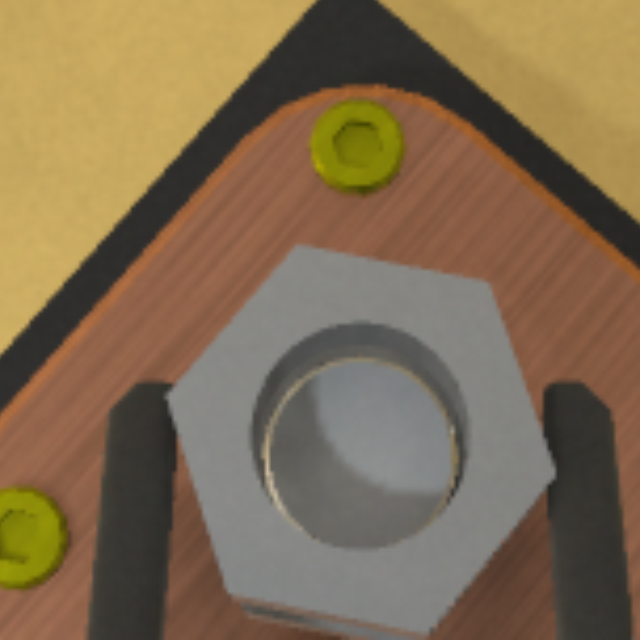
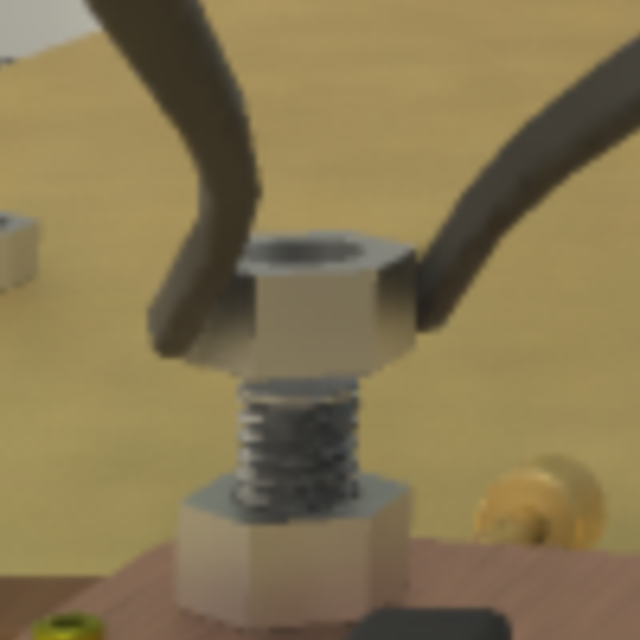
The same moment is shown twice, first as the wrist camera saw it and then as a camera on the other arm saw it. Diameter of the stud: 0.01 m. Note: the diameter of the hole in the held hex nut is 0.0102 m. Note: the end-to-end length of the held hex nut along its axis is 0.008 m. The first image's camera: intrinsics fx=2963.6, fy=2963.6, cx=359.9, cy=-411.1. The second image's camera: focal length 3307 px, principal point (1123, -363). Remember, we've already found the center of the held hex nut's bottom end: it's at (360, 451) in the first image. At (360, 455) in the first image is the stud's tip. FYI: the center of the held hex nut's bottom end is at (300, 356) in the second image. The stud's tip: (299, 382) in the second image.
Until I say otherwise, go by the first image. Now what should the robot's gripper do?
It's lined up and straight, so push it straight on.
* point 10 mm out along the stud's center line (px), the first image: (360, 435)
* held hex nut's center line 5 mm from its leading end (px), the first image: (360, 441)
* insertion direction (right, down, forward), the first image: [0.00, 0.36, 0.93]
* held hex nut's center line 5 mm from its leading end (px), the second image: (301, 295)
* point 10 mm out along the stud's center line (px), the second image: (302, 258)
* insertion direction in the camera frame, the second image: [-0.03, 1.00, 0.02]
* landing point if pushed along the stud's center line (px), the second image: (299, 382)
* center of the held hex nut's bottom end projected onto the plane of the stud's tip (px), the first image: (360, 455)
